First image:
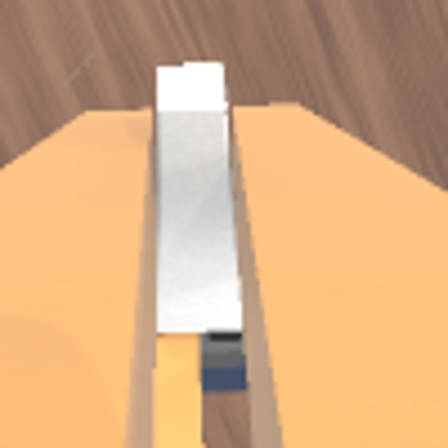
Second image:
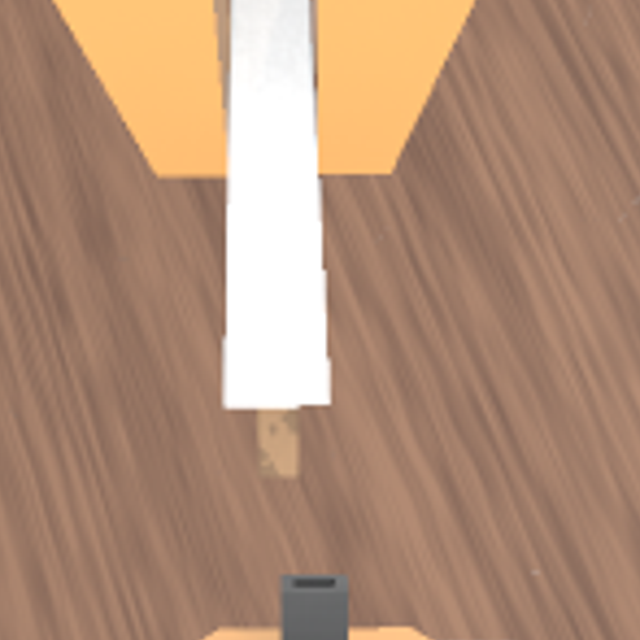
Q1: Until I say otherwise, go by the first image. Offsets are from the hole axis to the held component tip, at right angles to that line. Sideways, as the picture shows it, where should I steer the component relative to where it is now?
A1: Further right
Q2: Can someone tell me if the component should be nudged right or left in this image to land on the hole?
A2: It should be nudged right.
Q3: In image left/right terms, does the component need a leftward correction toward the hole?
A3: No
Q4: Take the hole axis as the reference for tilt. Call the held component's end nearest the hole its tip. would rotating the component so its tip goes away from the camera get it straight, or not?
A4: yes
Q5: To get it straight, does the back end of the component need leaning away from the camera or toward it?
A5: Toward the camera
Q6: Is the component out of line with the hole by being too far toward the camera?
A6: Yes
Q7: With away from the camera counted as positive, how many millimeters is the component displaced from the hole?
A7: -1.8 mm
